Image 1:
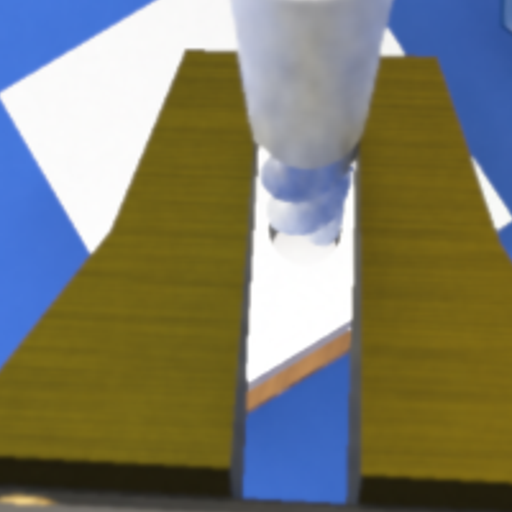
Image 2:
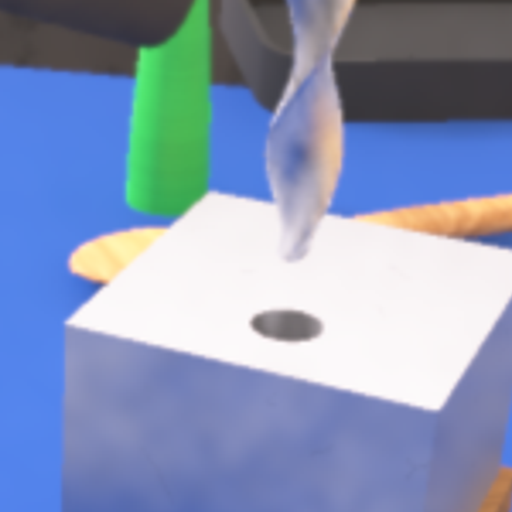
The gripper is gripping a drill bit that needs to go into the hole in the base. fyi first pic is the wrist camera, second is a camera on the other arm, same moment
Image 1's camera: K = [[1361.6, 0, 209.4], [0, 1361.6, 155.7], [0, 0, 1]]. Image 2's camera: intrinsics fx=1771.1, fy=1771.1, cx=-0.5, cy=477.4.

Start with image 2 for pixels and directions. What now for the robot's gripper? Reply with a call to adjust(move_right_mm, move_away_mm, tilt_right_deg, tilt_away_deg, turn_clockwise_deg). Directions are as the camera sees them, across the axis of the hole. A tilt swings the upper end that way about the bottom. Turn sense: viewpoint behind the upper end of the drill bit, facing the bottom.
adjust(0.0, -0.1, 0, 0, 0)
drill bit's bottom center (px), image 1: [305, 216]
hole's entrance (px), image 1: [305, 229]
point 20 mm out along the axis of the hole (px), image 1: [306, 206]
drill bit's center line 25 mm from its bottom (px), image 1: [305, 182]
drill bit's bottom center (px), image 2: [294, 247]
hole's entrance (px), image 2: [287, 325]
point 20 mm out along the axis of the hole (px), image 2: [301, 183]
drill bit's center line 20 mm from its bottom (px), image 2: [308, 98]
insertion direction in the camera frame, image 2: [0.00, 0.85, 0.52]
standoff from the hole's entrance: 11 mm
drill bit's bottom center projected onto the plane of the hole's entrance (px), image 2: [287, 324]
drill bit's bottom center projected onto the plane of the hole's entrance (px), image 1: [304, 228]
